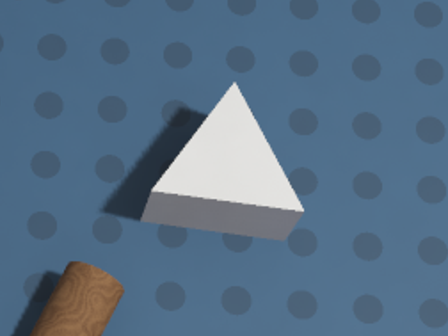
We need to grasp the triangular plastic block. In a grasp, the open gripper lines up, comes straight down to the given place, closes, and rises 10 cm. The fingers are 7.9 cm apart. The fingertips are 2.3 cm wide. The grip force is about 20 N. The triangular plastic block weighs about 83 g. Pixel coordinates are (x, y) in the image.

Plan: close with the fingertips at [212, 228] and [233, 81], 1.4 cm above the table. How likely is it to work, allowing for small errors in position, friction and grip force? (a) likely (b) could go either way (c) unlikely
a
